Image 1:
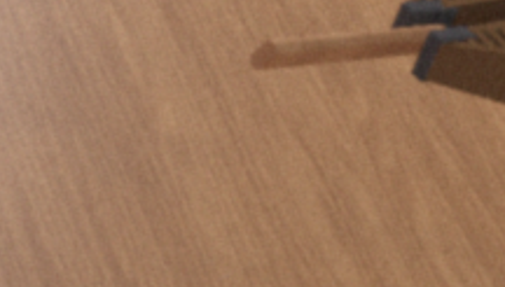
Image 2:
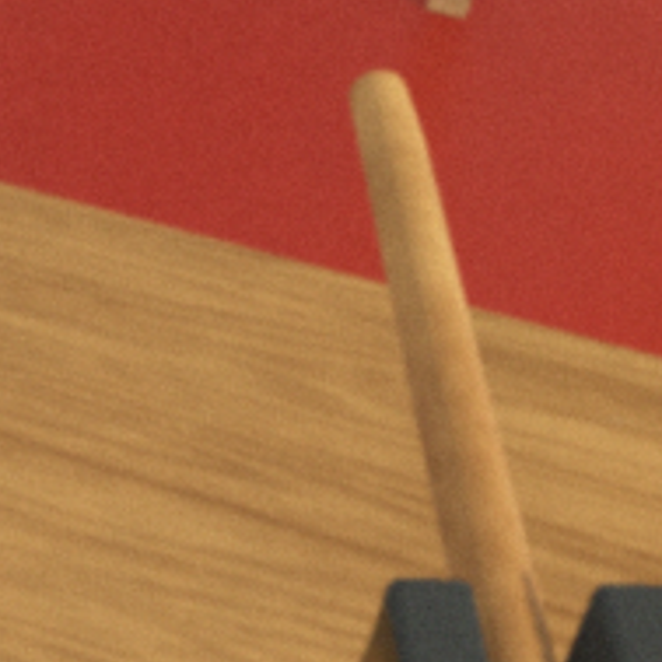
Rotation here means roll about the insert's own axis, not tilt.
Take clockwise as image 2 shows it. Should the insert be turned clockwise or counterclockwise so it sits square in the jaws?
clockwise
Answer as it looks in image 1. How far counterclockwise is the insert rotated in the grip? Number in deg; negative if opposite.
-24.5
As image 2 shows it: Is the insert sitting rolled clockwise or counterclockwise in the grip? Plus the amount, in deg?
24.5° counterclockwise
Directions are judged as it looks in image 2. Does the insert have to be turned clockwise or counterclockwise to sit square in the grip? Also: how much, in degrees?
24.5° clockwise
